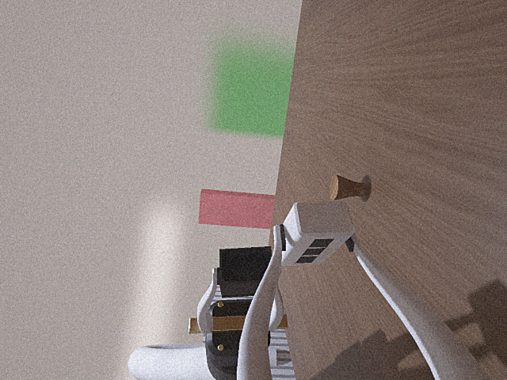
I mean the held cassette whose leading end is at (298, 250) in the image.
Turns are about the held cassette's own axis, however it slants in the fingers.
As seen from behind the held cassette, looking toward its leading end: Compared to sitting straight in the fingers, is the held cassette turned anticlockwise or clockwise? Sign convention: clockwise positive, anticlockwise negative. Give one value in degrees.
-6
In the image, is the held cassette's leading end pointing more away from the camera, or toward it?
away
